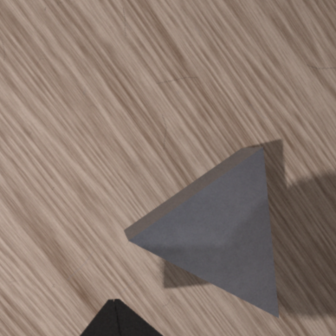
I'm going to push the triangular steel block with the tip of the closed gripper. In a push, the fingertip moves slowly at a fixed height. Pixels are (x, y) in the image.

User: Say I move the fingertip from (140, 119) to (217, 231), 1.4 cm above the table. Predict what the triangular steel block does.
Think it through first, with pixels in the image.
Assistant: In the image, it goes mostly down.
The center of mass is at (215, 231). Projected to the push's height, it's at (219, 234).
The push's line passes through the center of mass.
Pushing down, through the center of mass, slides it with almost no turn.
Answer: It slides along with almost no turn.
